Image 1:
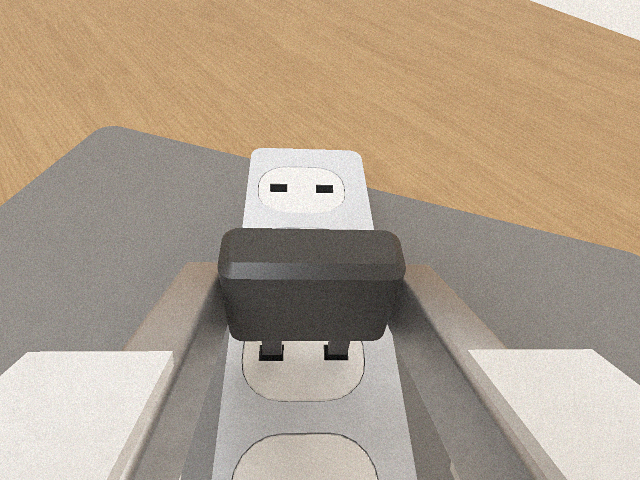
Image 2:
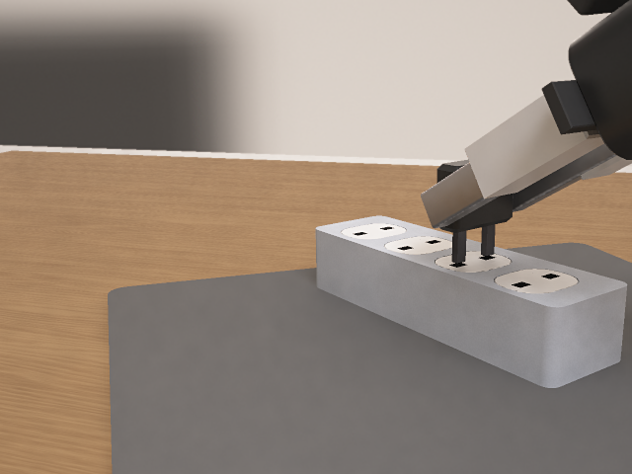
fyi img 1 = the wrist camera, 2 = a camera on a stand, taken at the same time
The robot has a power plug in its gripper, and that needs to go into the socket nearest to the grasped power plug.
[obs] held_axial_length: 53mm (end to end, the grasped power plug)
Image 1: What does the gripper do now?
It's lined up and straight, so push it straight in.
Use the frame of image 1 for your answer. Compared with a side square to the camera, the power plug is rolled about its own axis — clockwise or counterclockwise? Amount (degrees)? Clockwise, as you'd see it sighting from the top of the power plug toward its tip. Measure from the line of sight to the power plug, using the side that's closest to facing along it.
counterclockwise, 5°
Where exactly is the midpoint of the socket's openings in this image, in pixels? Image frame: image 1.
(303, 352)
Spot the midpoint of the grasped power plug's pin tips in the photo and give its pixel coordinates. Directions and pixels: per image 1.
(305, 349)
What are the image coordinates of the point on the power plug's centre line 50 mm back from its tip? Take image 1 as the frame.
(312, 254)
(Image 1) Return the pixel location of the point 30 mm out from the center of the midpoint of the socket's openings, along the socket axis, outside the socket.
(307, 303)
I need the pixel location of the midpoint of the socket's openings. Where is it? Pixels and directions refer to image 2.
(473, 261)
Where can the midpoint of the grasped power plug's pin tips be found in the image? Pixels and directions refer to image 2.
(473, 258)
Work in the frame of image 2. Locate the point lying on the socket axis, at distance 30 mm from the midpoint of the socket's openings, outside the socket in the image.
(474, 207)
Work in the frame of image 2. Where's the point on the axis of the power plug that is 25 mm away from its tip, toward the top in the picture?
(474, 213)
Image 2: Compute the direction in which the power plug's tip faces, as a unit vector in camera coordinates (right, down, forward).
[0.02, 0.97, 0.25]
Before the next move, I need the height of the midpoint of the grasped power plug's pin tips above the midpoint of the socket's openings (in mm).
1 mm
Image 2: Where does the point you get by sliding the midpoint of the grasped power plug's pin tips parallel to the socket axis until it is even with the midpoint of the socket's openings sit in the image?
(473, 261)
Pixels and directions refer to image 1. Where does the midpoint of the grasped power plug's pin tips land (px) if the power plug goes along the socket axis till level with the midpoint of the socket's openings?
(304, 351)
